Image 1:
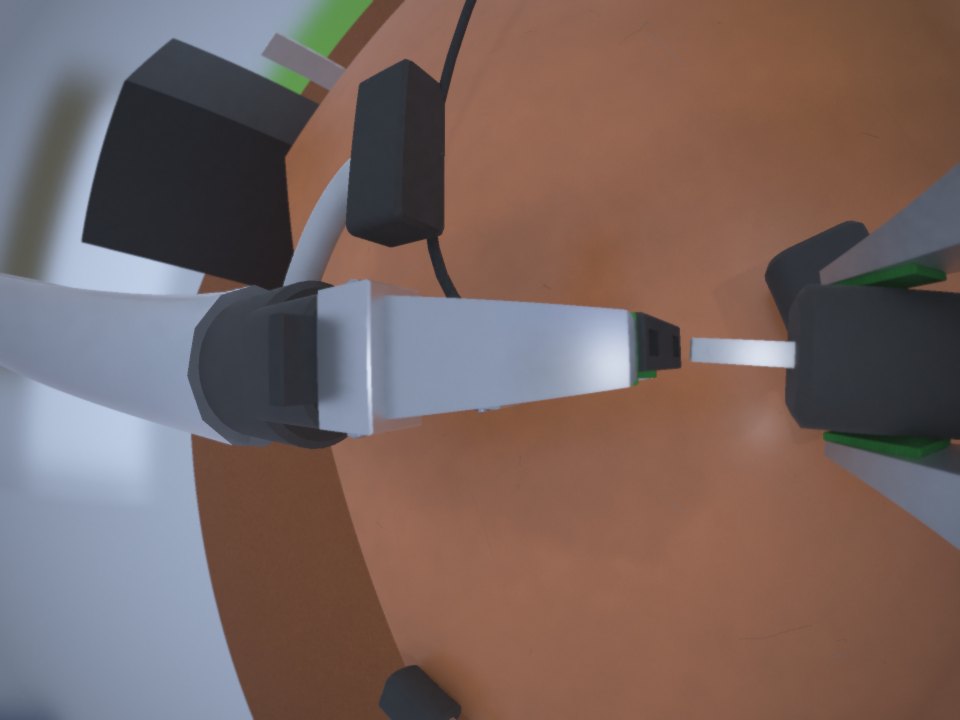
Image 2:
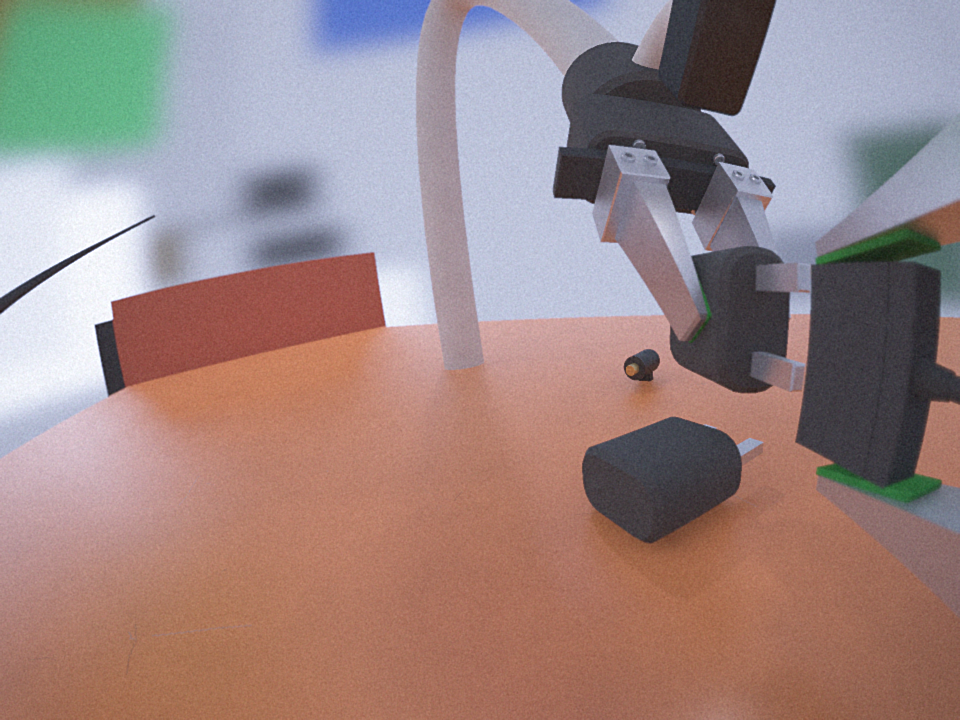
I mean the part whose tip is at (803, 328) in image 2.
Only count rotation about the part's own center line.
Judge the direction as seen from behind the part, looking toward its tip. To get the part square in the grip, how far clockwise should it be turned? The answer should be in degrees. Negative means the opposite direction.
0
